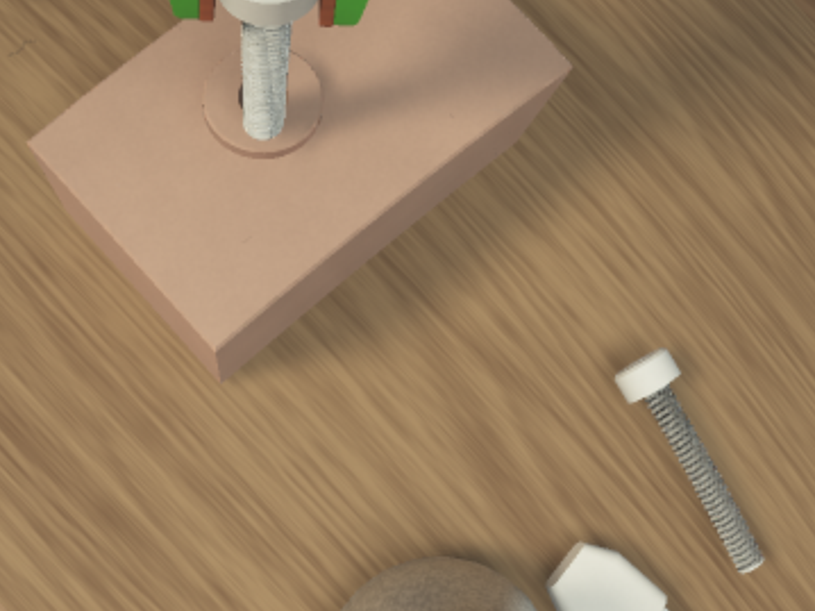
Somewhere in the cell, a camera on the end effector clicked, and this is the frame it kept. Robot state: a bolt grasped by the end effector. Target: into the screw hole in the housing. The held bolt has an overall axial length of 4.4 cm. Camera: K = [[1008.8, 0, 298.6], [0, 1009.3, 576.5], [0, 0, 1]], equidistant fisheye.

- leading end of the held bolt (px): x=263, y=122
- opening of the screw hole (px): x=263, y=96
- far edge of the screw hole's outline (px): x=264, y=74
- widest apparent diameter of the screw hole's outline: 51 px
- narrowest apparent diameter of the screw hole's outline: 45 px
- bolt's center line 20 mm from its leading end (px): x=265, y=59
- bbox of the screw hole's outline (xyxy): [237, 74, 288, 119]
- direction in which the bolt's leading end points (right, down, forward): [-0.05, -0.02, 1.00]
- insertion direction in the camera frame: [-0.05, -0.06, 1.00]
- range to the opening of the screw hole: 15.1 cm
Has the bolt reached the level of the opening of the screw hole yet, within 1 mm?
yes
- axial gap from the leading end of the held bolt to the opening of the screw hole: 0.3 mm
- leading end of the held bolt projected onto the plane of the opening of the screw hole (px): x=263, y=123
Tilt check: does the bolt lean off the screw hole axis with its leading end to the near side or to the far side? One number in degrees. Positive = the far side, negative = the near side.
-2
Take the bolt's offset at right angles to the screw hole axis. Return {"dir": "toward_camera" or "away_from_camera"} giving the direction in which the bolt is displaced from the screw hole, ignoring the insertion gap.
{"dir": "toward_camera"}
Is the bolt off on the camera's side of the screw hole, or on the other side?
the camera's side
